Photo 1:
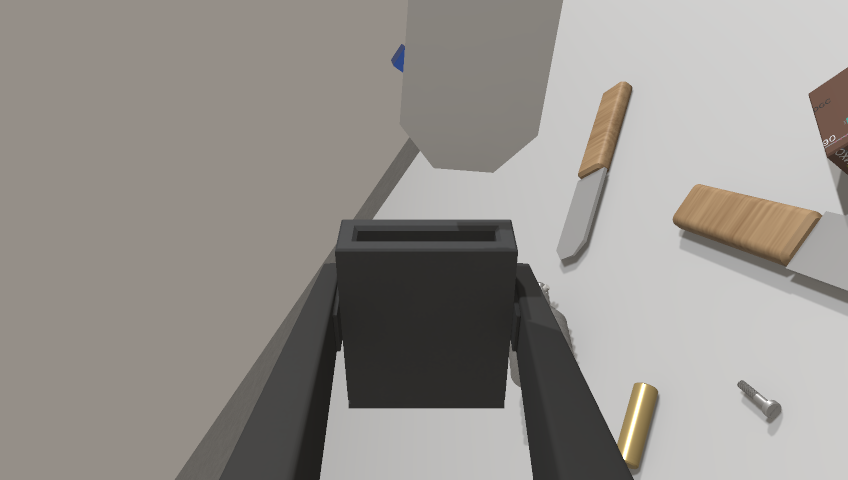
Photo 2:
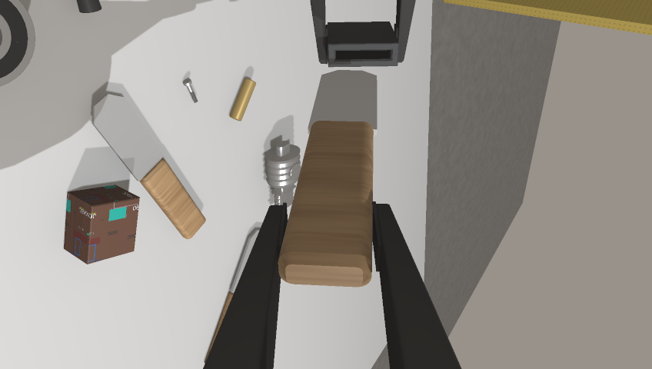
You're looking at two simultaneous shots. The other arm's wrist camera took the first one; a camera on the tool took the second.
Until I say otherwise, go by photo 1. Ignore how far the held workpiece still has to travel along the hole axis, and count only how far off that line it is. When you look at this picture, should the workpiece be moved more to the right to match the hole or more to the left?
left
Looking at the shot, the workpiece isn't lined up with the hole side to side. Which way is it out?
Right
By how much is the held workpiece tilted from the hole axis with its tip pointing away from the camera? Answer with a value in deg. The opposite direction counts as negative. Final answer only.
-0.9
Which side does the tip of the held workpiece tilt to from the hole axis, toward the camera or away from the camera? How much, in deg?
toward, 0.9°
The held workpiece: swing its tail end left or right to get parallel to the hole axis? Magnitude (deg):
left, 5.0°
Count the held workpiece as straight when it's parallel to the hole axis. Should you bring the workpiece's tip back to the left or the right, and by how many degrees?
The right, 5.0°
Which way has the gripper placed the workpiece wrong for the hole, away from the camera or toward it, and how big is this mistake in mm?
Away from the camera, 3.9 mm.
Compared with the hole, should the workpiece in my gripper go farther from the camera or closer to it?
It should go closer to the camera.
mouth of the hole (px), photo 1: x=426, y=233
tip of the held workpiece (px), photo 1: x=463, y=169
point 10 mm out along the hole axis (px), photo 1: x=426, y=185
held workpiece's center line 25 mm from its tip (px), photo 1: x=481, y=27
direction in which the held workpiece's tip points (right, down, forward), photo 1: [-0.09, 0.85, 0.52]
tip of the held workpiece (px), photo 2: x=349, y=71
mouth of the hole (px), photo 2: x=363, y=55
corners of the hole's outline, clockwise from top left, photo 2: x=335, y=51, x=391, y=50, x=390, y=59, x=335, y=60
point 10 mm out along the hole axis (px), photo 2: x=364, y=62
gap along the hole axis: 11.3 mm
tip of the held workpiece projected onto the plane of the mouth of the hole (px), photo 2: x=348, y=63
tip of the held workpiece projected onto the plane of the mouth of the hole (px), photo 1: x=461, y=223
